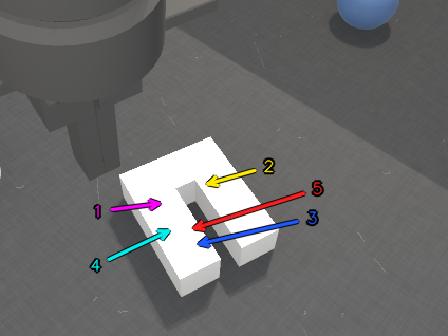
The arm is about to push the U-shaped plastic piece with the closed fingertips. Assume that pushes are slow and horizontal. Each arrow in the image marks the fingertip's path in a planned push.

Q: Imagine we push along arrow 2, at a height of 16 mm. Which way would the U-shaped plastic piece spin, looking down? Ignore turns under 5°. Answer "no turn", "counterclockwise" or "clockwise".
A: counterclockwise
